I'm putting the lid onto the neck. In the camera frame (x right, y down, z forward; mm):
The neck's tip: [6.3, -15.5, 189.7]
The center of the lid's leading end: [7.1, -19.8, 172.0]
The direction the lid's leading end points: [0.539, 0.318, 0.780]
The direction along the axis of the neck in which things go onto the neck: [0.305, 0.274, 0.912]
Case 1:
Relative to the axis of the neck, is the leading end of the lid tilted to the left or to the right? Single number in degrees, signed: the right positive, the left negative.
+15
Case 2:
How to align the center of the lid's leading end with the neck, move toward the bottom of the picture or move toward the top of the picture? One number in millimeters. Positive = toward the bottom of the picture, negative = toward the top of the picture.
-1.0
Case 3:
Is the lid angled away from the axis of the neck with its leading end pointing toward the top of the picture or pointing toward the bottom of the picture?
Down
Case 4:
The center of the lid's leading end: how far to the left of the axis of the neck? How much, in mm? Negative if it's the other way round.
-6.4
